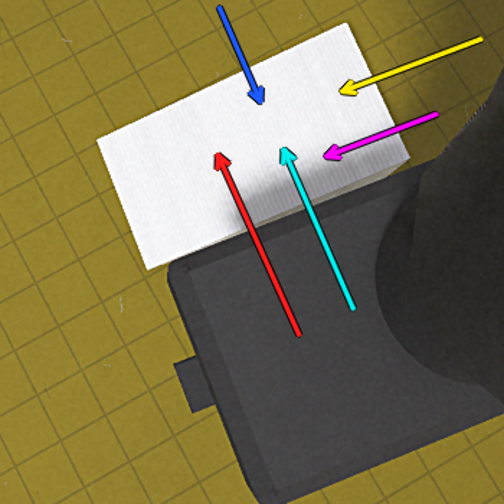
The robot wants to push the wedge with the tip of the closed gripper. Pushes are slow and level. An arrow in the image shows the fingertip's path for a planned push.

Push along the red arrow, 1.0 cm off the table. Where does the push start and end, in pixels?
From [299, 334] to [218, 155]

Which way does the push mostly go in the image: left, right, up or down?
up

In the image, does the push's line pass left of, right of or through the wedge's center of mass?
Left of it

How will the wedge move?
It slides, and turns clockwise by about 30° (seen from above).
